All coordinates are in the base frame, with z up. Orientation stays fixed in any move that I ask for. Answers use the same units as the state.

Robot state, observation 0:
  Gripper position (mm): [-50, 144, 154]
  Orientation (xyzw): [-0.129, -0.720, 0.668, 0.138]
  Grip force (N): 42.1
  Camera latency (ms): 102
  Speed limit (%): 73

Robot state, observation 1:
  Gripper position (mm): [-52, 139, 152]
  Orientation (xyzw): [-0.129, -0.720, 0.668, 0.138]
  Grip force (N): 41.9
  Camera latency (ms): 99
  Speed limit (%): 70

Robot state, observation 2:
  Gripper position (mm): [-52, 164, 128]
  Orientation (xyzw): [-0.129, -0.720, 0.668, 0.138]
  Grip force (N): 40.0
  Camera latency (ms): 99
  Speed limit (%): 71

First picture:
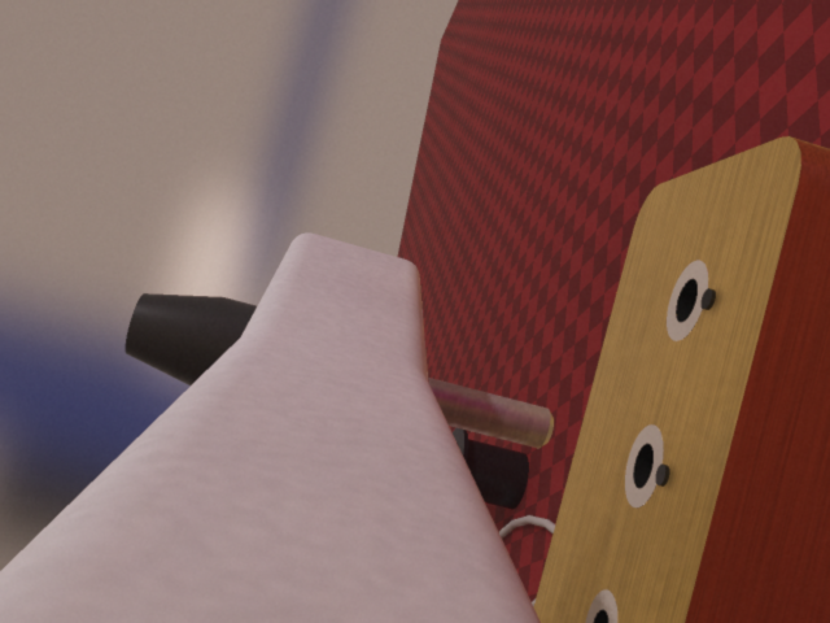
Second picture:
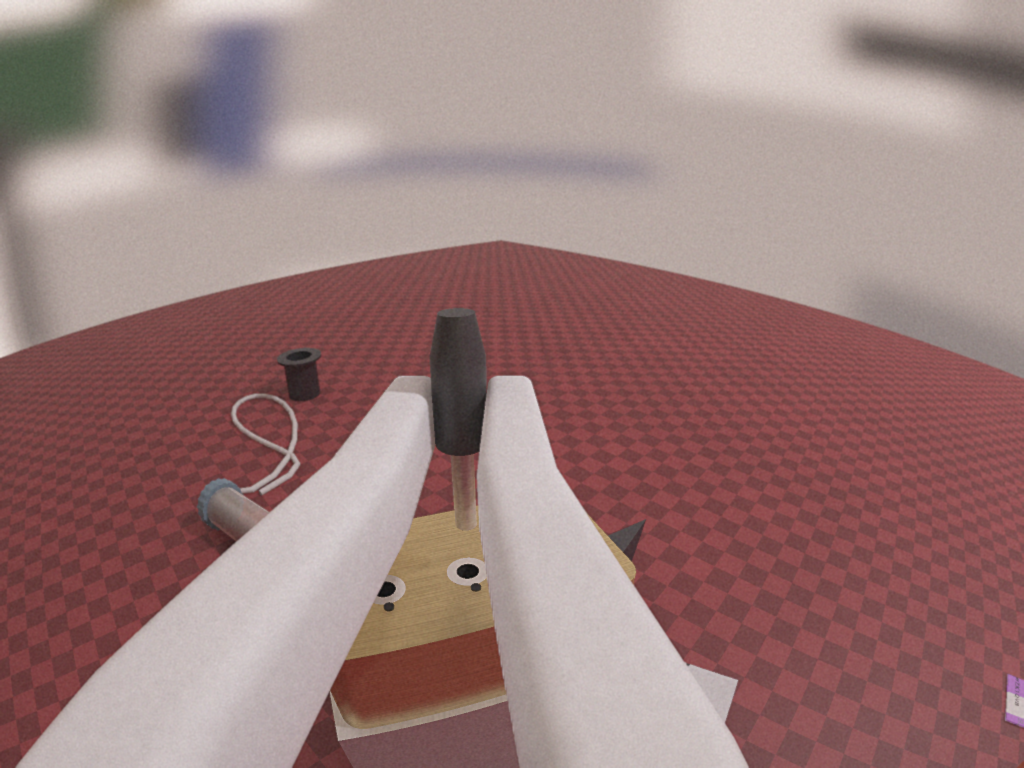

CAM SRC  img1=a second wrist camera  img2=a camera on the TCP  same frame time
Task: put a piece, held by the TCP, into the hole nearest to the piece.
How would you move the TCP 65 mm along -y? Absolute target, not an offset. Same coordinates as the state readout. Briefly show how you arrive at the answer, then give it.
Now at [-52, 164, 128]
Move by [0, -65, 0]
x: -52 + 0 = -52
y: 164 - 65 = 99
z: 128 + 0 = 128
Answer: [-52, 99, 128]
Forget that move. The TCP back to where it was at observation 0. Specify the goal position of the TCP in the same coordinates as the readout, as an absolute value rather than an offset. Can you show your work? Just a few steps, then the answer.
Now at [-52, 164, 128]
Move by [2, -20, 26]
x: -52 + 2 = -50
y: 164 - 20 = 144
z: 128 + 26 = 154
Answer: [-50, 144, 154]
